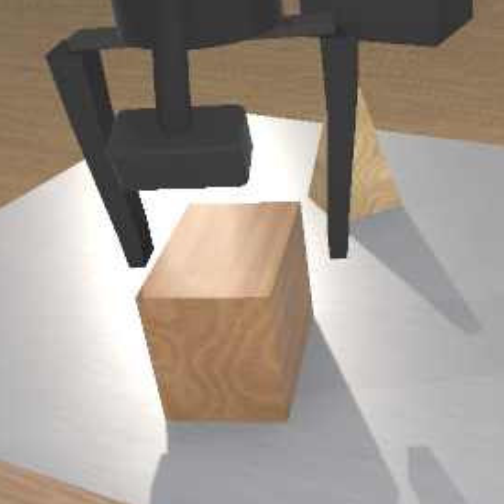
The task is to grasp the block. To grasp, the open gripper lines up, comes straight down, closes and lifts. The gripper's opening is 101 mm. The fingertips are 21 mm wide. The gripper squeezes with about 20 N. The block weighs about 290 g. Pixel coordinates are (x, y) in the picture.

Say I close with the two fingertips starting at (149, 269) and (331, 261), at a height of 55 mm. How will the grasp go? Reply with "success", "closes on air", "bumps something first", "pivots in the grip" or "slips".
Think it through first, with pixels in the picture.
Way in: clear.
The fingers overlap it by 23 mm from their tips.
Width at the pads: 65 mm
Once gripped, the pads press on it about 5° from head-on.
Weight: about 290 g
Center of mass: (235, 307), 17 mm horizontally from the middle of where it's gripped
The pads can hold that.
Answer: success
